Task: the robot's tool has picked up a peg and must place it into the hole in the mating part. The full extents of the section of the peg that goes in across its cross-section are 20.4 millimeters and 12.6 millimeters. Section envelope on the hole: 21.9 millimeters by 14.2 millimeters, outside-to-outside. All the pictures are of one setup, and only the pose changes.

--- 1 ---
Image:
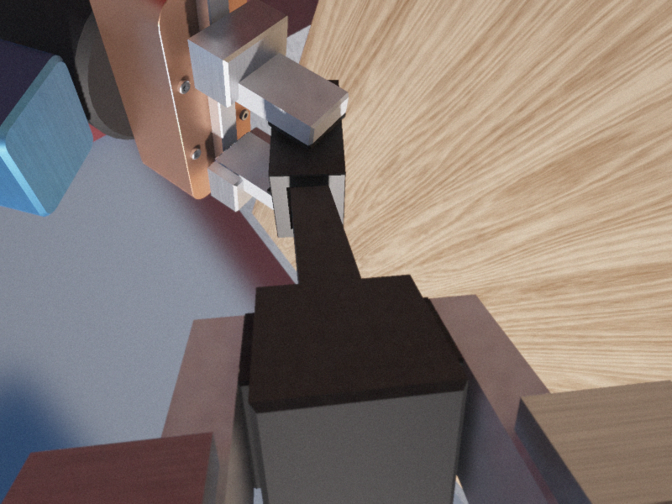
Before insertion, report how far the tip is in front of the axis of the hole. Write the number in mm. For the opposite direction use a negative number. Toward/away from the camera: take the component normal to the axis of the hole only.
+3.3
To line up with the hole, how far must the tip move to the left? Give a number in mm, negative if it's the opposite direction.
+0.6
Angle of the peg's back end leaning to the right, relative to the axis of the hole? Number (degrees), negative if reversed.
+3.7
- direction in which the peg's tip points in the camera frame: [-0.12, -0.43, 0.89]

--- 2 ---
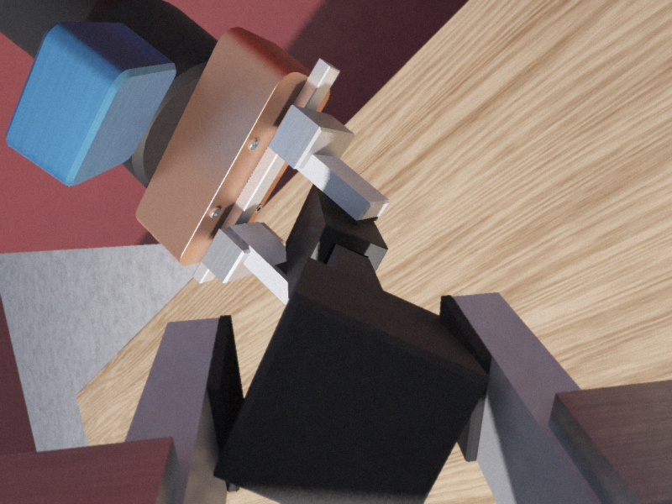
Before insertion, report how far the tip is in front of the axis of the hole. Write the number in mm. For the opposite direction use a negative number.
+1.7
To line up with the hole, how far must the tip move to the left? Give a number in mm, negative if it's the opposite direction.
+0.7
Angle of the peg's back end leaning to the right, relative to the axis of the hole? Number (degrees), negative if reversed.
-2.5
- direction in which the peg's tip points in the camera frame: [0.00, -0.15, 0.99]

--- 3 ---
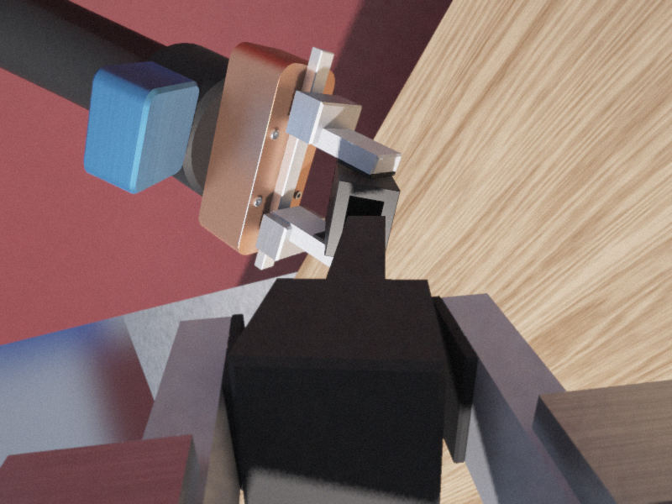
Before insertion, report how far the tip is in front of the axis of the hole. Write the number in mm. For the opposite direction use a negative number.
+2.3
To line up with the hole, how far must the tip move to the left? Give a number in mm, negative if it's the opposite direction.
+0.5
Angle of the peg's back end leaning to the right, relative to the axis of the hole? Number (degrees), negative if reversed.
-5.6
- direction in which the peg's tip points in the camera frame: [0.10, -0.30, 0.95]

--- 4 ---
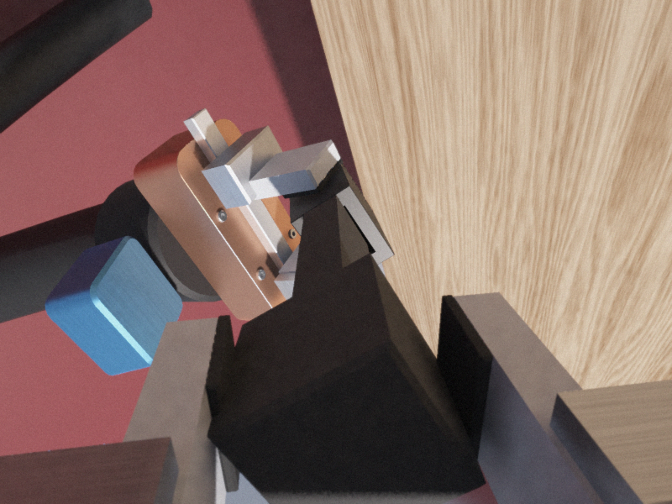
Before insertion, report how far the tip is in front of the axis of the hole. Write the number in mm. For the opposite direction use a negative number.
+7.9
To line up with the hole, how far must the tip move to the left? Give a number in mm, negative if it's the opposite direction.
-1.8
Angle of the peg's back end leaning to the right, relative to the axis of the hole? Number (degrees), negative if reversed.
-3.5
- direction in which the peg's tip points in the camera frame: [-0.02, -0.37, 0.93]

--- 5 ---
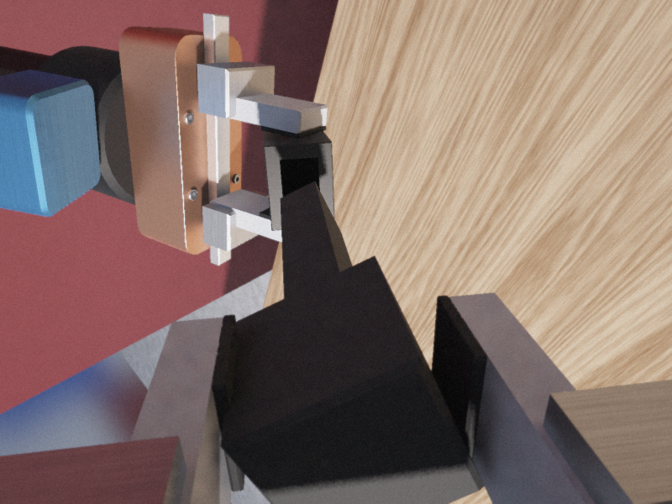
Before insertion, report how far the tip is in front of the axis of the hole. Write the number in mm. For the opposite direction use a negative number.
-4.0
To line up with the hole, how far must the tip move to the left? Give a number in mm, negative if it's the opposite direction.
+0.9
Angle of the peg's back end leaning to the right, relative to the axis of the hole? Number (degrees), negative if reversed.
-1.9
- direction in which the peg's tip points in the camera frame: [-0.12, -0.43, 0.89]

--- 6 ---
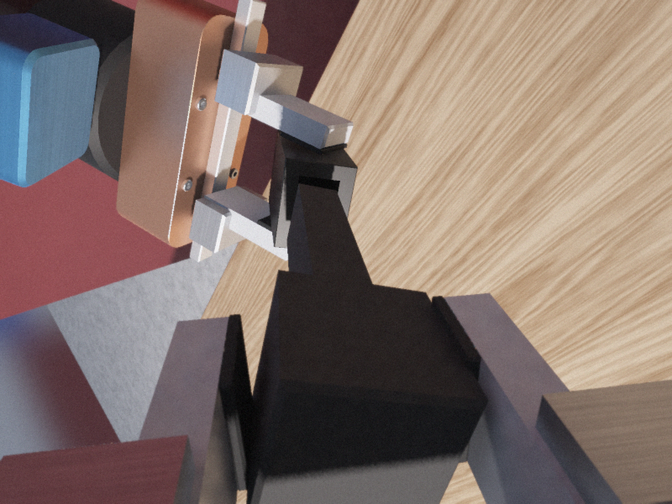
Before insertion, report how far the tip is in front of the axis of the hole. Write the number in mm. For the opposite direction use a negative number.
+0.7
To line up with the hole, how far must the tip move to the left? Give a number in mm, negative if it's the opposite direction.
-2.0
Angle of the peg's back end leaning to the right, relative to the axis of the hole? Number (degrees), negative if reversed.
-2.4
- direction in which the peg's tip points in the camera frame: [-0.12, -0.43, 0.89]

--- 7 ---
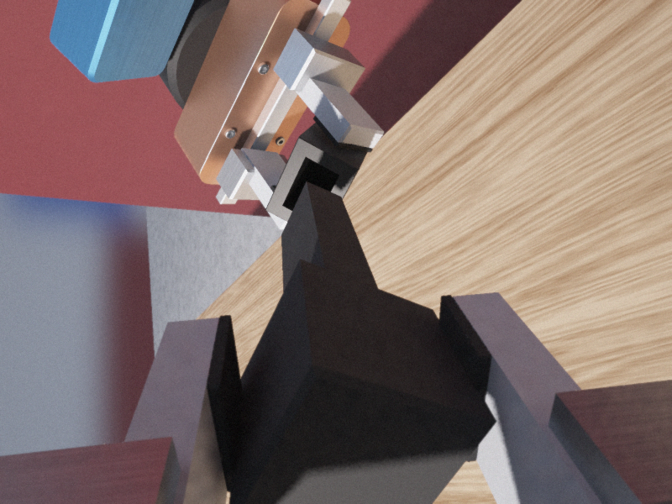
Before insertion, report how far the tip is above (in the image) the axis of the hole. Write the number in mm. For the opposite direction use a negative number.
-1.3
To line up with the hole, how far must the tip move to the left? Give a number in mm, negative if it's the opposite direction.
+5.0
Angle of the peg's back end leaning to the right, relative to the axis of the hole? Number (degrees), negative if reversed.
+16.8
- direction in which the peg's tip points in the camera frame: [-0.12, -0.43, 0.89]

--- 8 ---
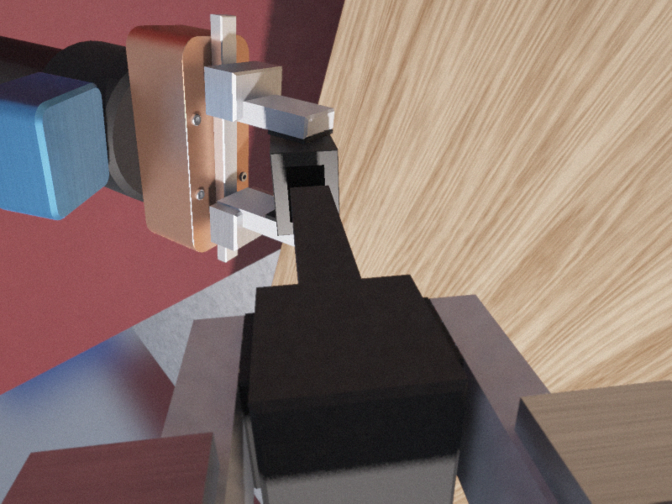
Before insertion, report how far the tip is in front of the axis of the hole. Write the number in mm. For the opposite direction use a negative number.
0.0
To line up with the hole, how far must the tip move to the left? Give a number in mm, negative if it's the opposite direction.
0.0
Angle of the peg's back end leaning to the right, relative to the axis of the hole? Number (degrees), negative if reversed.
0.0
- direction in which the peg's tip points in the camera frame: [-0.12, -0.43, 0.89]
